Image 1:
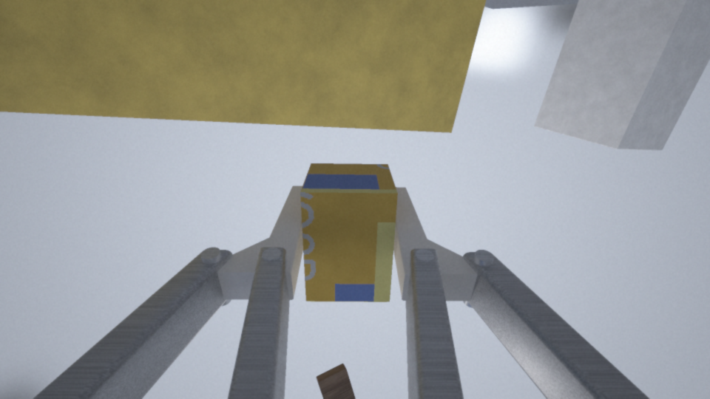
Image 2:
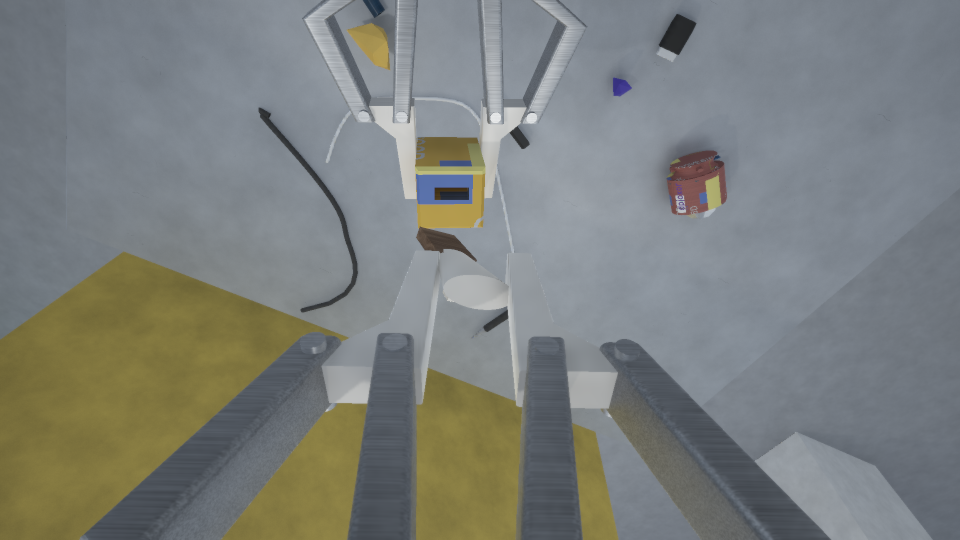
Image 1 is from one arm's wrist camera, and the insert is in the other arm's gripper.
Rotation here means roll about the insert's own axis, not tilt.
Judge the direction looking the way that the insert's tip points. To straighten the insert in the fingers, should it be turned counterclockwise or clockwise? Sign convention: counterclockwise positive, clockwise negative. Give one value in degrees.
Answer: 19

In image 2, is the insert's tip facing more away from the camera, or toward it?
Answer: Away

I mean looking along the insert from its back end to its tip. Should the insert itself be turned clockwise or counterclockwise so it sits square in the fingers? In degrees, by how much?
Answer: Counterclockwise, 19°

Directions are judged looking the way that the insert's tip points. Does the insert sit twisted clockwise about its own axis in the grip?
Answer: Yes

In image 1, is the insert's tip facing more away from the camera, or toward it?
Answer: Toward
